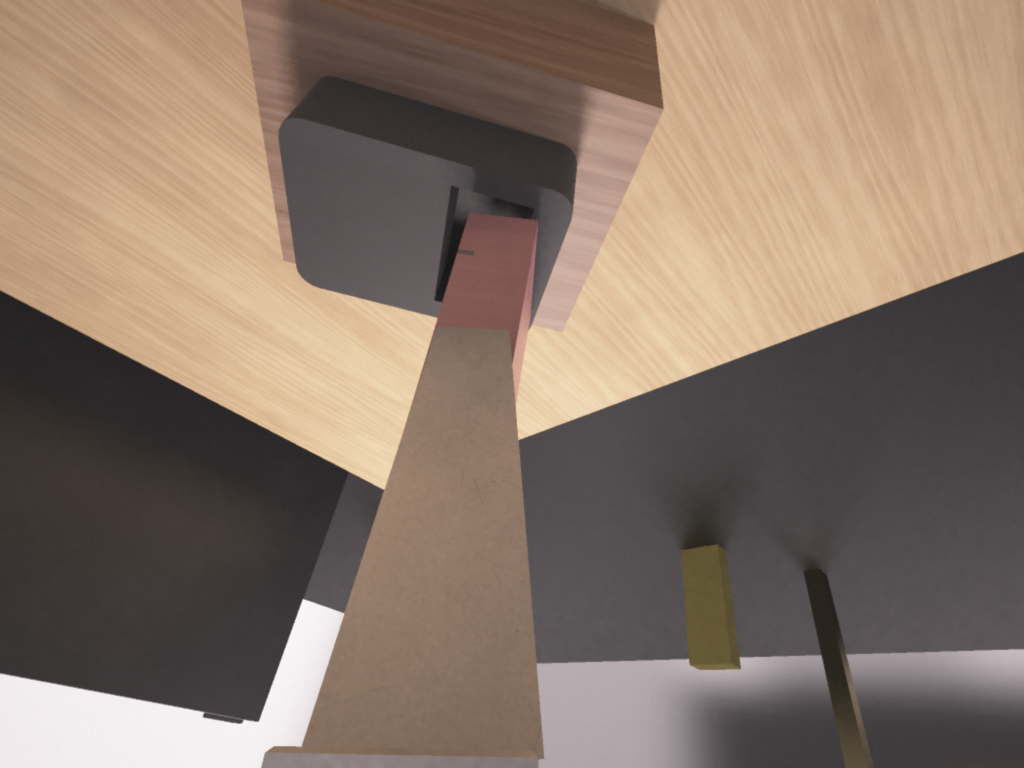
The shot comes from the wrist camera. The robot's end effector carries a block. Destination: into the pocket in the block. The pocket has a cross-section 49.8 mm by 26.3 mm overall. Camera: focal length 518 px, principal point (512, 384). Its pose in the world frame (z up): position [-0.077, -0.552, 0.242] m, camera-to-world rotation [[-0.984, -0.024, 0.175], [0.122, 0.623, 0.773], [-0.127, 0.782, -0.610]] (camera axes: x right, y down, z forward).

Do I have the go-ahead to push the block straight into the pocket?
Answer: Not yet. Swing the block's back end 3° to the near side, pivoting on its tip. Roll it 11° clockwise, as seen from its back end. Move the block 8.8 mm left. Then slide it straight in.
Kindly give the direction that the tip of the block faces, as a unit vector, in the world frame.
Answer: [-0.02, -0.05, -1.00]
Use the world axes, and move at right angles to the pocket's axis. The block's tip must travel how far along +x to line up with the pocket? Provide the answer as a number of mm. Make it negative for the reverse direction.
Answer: 8.4
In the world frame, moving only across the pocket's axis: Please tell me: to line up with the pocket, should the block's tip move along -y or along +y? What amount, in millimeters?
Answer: 2.6 mm -y
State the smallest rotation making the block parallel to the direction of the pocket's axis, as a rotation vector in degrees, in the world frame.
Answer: [3, -1, 0]
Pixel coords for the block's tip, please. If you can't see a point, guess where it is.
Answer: (502, 270)
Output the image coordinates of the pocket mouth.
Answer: (479, 259)
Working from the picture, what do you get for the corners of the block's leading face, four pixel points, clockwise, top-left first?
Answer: (469, 212), (538, 219), (530, 318), (474, 311)
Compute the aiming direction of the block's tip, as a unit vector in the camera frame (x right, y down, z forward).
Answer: [0.14, -0.81, 0.57]
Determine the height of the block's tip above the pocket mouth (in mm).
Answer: 3.1
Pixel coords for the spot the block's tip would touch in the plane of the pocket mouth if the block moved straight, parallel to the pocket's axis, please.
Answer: (504, 264)
